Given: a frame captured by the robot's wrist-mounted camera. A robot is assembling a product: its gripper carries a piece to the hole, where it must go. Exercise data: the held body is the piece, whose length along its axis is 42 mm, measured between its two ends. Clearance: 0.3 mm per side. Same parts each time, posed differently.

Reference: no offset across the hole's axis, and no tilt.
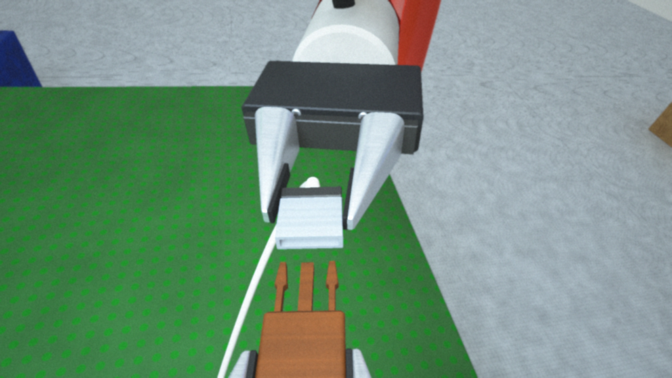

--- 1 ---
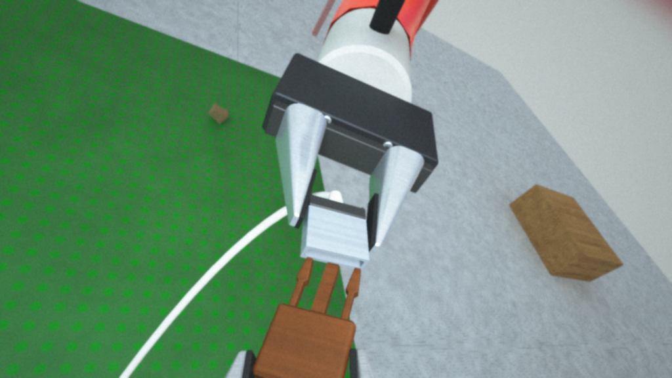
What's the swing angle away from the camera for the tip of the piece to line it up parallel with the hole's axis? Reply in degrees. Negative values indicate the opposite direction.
+2
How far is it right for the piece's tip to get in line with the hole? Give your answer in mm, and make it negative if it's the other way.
+0.5
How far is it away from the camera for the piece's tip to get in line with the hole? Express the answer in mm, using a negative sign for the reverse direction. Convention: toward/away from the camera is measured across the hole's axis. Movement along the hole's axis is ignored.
+4.9
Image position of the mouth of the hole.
[335, 258]
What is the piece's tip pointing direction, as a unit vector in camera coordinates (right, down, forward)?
[0.27, -0.70, 0.66]

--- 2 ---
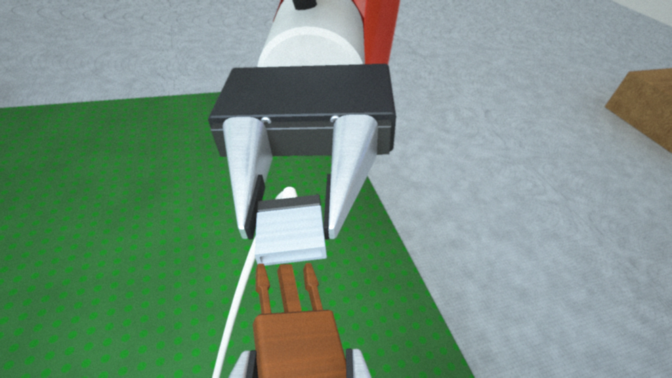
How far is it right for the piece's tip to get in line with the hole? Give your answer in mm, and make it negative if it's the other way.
+2.7
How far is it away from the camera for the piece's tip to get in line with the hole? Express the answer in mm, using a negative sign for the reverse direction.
-0.5
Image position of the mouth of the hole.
[291, 256]
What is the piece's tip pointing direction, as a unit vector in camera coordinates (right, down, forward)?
[-0.26, -0.69, 0.68]

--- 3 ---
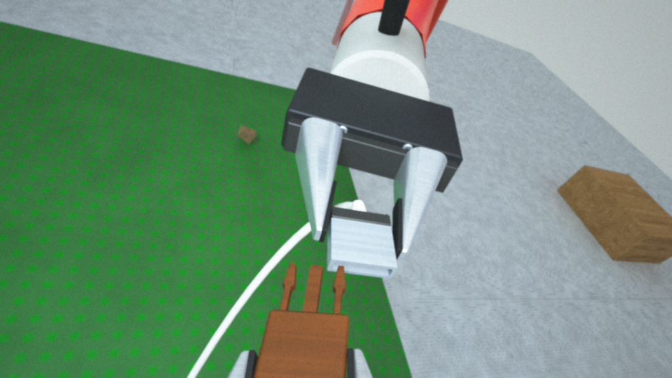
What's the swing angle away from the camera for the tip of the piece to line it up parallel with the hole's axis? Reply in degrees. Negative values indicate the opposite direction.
-2
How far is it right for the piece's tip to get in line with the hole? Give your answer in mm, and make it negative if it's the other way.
+16.9
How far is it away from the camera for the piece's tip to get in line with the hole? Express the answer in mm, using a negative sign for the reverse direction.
+3.7
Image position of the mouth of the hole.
[362, 269]
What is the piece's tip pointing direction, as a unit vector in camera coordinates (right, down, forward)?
[0.09, -0.66, 0.74]

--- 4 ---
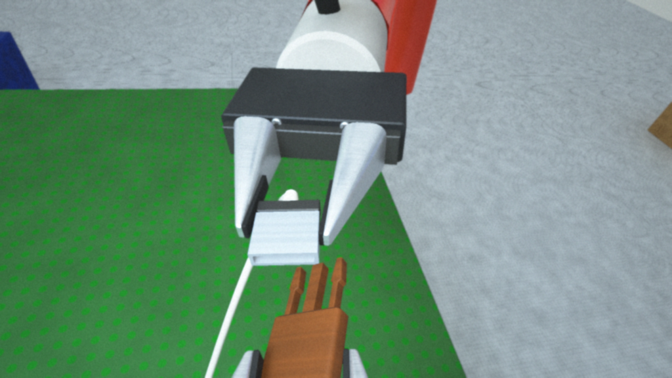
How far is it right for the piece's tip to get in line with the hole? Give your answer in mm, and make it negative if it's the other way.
-13.9
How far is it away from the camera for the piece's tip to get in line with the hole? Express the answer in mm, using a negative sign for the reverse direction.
+2.2
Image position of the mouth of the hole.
[283, 259]
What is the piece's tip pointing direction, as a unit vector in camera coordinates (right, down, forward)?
[0.14, -0.69, 0.71]

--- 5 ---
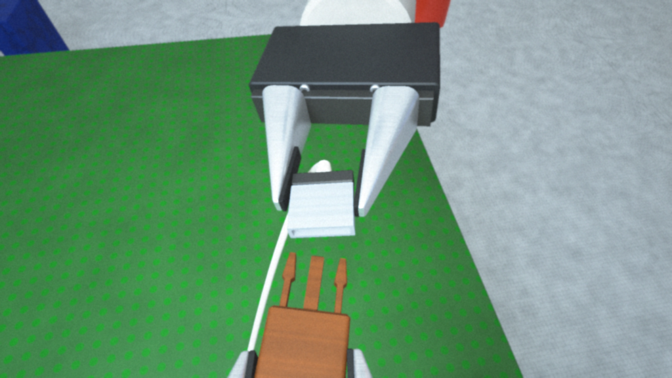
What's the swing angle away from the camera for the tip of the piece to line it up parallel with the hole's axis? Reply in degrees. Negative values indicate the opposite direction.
0
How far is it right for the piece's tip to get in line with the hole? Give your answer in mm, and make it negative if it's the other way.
+0.7
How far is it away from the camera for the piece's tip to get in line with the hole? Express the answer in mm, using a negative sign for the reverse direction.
+4.8
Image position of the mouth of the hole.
[321, 231]
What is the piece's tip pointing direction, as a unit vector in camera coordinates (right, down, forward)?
[0.10, -0.80, 0.59]

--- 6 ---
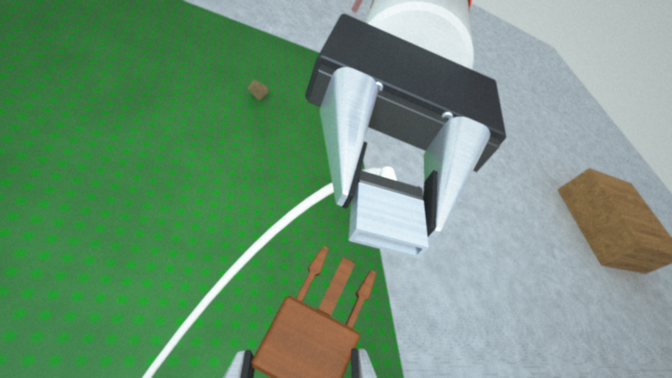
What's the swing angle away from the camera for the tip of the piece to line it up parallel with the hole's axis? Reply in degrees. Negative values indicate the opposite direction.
+14
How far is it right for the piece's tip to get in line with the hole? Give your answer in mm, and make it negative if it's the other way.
+13.3
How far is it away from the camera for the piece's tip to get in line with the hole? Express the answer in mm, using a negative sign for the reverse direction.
-5.1
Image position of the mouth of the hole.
[388, 244]
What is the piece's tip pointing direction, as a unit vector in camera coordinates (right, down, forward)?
[0.43, -0.81, 0.40]

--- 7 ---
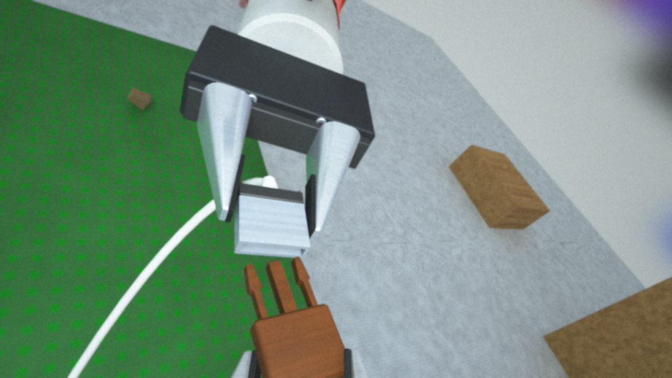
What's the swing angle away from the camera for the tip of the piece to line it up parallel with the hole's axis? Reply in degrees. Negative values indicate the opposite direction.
+4
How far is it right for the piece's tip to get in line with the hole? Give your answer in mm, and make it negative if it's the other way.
+0.6
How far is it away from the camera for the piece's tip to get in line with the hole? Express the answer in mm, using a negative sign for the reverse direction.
-1.8
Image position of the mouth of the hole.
[273, 250]
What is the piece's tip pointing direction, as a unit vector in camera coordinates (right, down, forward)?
[-0.38, -0.75, 0.54]
